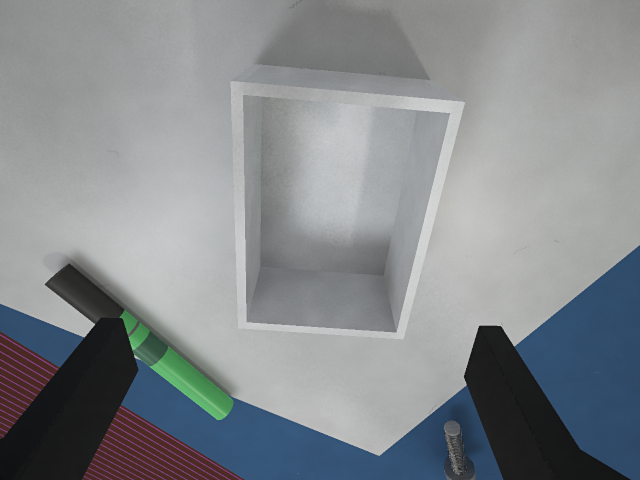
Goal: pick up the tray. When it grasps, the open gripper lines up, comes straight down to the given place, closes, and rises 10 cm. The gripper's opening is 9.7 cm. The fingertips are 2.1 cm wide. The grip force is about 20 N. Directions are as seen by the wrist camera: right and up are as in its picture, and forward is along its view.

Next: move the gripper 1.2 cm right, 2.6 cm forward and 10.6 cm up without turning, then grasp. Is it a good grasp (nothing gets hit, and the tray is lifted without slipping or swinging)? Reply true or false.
false

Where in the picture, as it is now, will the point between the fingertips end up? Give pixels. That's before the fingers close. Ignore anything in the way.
(340, 28)

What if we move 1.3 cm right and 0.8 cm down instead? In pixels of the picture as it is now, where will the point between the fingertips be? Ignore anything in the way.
(346, 378)

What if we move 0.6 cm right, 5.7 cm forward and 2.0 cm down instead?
(322, 359)

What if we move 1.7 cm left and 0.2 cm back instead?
(241, 351)

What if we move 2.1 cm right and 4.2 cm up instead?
(373, 201)

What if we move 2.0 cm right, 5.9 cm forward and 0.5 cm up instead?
(352, 298)

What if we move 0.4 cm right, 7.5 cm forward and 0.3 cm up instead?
(316, 298)
